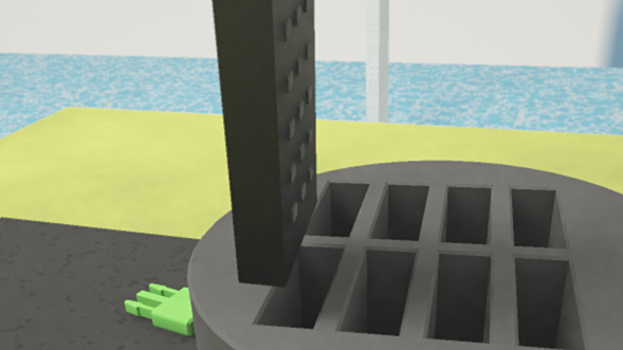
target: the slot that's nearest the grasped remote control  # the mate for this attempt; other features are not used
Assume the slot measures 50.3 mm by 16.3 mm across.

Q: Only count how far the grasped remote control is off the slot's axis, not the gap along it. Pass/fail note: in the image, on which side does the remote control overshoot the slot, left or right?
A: Left
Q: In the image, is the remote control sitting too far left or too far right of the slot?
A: Left
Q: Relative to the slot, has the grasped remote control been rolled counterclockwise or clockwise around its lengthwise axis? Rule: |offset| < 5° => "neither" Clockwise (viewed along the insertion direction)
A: neither
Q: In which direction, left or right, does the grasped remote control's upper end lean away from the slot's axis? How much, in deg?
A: Right, 1°
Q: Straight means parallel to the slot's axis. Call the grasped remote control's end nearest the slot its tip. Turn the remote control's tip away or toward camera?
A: toward
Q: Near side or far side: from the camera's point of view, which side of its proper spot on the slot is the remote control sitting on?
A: Far side
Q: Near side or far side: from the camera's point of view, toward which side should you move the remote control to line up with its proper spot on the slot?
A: Near side
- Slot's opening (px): (304, 281)
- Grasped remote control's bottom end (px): (281, 241)
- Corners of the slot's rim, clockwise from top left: (297, 243), (344, 245), (312, 327), (255, 322)
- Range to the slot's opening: 22.0 cm
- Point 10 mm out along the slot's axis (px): (302, 251)
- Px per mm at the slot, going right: 3.3
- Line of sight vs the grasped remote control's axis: 58°
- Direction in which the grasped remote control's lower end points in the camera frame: [0.02, 0.80, 0.60]
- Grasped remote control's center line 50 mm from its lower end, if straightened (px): (268, 69)
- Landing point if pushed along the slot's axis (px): (283, 280)
